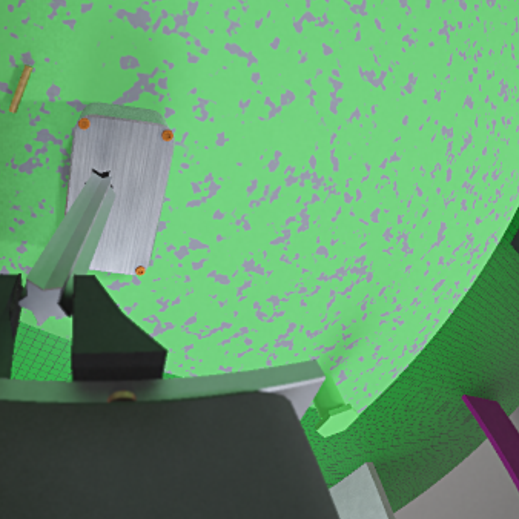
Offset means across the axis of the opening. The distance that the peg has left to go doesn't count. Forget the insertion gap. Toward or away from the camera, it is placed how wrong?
Too much toward the camera
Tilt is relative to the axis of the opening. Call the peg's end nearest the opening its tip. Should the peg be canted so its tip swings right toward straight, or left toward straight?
Left
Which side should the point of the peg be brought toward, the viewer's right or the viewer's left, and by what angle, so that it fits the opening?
The viewer's left, 7°
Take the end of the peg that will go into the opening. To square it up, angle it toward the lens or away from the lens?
Toward the lens
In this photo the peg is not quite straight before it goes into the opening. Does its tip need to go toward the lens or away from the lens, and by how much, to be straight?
Toward the lens, 2°
